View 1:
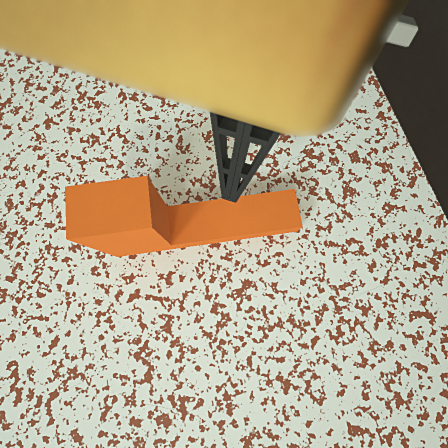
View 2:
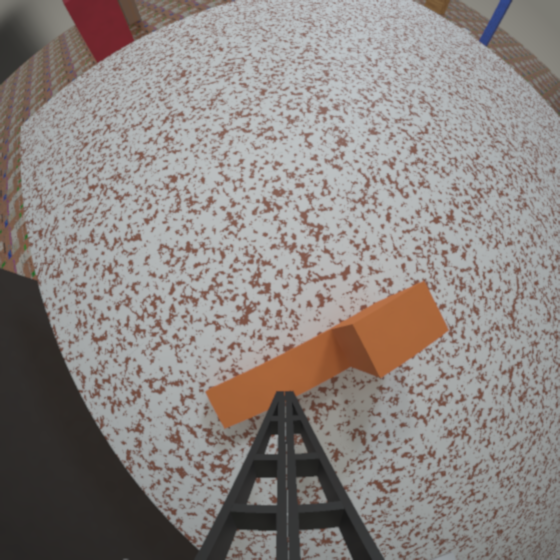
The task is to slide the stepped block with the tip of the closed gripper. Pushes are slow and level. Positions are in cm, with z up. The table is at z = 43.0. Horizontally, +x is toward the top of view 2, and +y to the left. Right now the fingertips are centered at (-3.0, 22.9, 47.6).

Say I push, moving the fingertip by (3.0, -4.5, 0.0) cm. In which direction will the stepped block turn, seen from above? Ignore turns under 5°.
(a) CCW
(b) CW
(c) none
c

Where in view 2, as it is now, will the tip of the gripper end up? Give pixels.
(367, 338)

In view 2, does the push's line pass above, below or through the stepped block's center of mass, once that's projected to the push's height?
Through it
